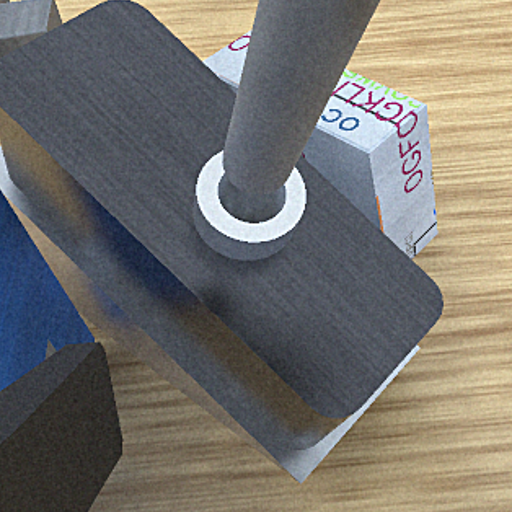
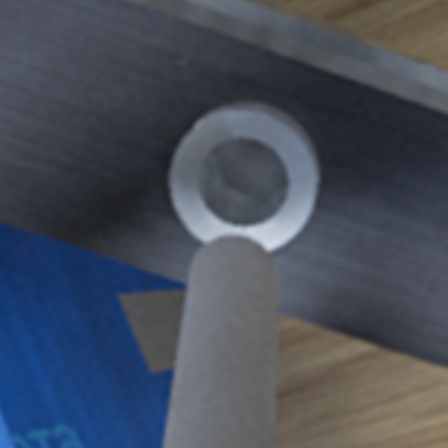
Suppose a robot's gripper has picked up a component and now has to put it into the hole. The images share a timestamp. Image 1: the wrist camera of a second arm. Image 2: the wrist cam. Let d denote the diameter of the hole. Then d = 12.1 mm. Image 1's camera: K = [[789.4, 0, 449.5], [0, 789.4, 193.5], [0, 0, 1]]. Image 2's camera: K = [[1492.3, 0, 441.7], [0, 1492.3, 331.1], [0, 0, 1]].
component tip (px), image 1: [257, 161]
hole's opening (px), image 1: [252, 192]
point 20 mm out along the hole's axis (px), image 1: [270, 137]
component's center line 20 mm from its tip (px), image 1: [276, 112]
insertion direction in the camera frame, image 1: [-0.35, 0.43, 0.83]
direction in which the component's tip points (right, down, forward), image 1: [-0.33, 0.27, 0.90]
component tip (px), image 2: [234, 274]
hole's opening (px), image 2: [243, 182]
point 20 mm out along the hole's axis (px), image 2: [229, 209]
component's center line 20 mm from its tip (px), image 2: [228, 345]
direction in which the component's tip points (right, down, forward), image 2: [-0.10, -0.41, 0.91]
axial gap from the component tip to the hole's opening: 24 mm
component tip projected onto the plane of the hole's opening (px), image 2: [250, 235]
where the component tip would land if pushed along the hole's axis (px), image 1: [238, 226]
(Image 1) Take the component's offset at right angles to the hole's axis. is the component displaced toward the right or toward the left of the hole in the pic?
toward the left
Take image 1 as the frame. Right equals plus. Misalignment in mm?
-1 mm
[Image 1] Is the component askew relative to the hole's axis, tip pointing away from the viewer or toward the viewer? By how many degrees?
9.9° away
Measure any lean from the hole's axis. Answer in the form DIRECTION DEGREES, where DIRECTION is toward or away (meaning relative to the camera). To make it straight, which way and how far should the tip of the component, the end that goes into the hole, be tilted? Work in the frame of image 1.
toward 9.9
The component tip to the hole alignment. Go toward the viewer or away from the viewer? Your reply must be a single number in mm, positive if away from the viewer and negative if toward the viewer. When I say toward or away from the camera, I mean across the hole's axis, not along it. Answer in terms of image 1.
7
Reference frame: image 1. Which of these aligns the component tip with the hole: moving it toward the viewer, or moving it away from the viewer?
away
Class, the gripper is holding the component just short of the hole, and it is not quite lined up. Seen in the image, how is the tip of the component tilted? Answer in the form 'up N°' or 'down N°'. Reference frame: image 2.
up 9.6°
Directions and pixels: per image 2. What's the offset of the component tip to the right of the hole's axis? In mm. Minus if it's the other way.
1
